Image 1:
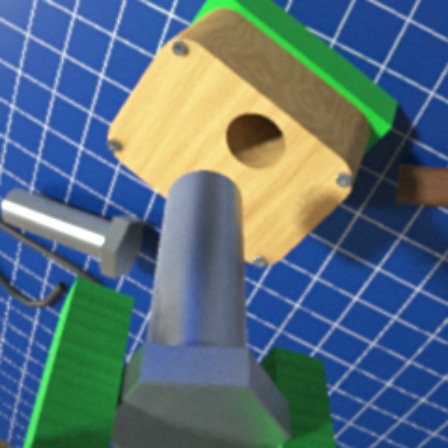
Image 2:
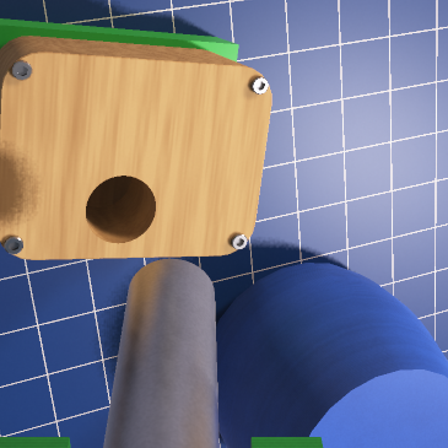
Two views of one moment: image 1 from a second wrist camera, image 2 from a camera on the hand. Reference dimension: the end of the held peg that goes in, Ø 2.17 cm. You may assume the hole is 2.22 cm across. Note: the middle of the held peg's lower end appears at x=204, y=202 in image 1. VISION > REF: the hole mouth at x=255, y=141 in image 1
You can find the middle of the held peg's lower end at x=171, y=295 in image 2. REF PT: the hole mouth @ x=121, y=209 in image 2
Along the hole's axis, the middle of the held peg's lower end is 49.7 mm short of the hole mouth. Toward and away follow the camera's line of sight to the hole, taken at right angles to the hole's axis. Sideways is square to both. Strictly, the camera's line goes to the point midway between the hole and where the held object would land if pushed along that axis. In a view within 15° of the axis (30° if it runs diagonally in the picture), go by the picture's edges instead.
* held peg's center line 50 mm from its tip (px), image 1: x=197, y=330
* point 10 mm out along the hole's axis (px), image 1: x=246, y=154
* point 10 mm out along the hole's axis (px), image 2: x=128, y=221
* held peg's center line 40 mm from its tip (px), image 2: x=163, y=413
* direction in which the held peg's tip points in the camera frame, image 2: [0.00, -0.42, 0.91]
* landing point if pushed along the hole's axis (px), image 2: x=127, y=225
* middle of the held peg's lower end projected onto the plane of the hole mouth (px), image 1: x=257, y=127
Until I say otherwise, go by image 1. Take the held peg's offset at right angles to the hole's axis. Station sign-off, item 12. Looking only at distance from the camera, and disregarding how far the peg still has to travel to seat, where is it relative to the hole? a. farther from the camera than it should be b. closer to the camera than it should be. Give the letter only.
b
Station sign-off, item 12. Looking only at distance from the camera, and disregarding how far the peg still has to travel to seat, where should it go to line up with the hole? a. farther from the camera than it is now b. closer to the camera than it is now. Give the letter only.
a
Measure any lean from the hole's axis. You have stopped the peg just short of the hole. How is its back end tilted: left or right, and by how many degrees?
Right, 18°
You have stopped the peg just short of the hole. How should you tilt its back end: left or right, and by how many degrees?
Left, 18°
